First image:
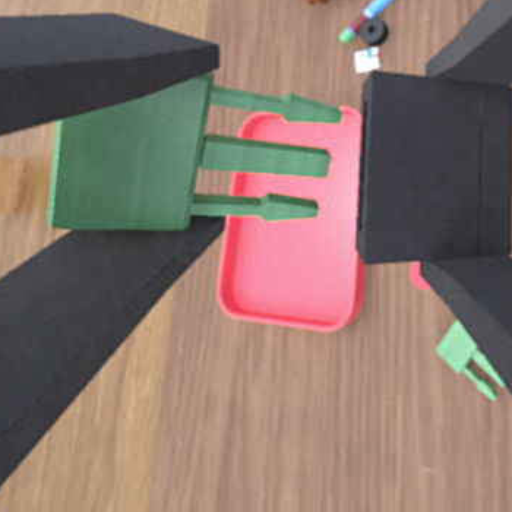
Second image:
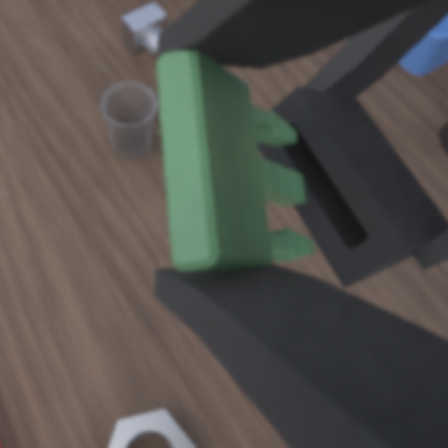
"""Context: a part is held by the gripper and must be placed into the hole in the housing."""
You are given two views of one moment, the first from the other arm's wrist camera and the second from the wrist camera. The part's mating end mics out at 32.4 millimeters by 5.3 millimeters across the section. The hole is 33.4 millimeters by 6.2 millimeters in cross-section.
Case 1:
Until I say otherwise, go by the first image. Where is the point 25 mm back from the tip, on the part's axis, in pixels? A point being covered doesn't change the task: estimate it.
(215, 152)
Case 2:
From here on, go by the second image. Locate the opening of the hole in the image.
(319, 183)
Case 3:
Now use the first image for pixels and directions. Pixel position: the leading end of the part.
(328, 163)
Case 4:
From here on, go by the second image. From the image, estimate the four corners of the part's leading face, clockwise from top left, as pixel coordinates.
(274, 133), (295, 128), (315, 253), (293, 256)
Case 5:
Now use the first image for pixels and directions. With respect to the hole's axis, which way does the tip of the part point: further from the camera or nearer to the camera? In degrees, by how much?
12° further
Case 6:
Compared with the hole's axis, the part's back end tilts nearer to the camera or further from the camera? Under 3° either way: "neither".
nearer
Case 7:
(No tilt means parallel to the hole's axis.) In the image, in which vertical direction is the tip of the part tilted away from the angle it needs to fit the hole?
Down
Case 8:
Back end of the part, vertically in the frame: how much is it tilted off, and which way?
4°, up
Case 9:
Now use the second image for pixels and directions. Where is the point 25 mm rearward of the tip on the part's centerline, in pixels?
(248, 174)
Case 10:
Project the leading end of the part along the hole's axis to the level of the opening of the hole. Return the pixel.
(310, 189)
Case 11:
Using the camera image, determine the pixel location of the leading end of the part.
(294, 191)
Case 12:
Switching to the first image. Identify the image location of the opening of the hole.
(362, 165)
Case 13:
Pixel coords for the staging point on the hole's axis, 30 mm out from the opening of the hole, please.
(230, 161)
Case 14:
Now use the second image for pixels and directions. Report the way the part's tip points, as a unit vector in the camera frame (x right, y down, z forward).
[0.51, 0.25, 0.82]
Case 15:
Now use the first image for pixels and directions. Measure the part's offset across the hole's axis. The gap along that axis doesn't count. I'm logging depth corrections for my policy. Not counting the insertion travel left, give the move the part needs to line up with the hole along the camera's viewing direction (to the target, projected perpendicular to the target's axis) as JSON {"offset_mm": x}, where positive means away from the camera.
{"offset_mm": -2.8}
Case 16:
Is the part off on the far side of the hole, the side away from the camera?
Yes
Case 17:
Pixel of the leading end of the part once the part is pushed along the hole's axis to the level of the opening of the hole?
(361, 164)
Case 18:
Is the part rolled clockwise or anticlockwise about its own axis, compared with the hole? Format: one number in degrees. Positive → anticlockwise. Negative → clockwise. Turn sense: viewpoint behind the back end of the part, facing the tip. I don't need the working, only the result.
-22
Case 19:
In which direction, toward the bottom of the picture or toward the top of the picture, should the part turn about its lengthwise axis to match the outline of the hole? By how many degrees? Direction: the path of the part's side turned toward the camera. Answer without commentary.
22° up
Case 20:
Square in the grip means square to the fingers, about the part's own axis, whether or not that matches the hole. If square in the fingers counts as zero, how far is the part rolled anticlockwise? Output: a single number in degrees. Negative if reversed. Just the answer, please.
12
